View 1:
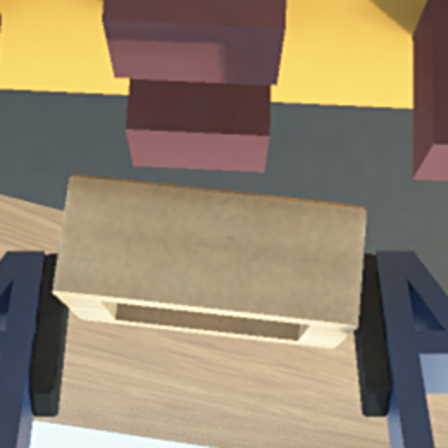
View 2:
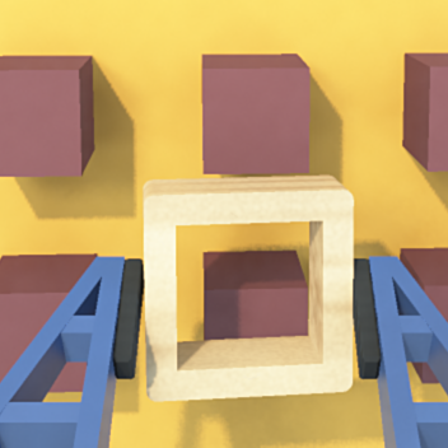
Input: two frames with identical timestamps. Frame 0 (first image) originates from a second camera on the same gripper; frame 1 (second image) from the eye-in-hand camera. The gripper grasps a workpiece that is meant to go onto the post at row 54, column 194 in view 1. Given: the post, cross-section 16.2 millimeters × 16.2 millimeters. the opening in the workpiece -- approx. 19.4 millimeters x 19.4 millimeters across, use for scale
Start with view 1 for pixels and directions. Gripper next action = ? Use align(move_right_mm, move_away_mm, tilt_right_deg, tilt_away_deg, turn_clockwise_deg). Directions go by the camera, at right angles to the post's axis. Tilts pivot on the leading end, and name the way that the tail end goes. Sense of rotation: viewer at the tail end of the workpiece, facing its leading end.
align(-3.0, -14.9, 4, -3, 0)
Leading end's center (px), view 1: (217, 214)
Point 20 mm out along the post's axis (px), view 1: (182, 269)
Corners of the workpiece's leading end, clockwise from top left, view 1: (68, 172), (368, 205), (341, 249), (94, 221)
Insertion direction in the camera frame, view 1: [0.05, -0.93, 0.36]
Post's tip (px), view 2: (256, 338)
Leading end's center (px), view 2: (241, 272)
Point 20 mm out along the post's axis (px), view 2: (264, 398)
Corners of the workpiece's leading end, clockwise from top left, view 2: (142, 179), (337, 174), (336, 361), (145, 370)
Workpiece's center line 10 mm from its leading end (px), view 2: (249, 294)
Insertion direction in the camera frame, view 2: [-0.05, -0.14, 0.99]
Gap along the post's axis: 12 mm
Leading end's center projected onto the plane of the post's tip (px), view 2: (238, 246)
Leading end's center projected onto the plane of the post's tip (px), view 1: (223, 103)
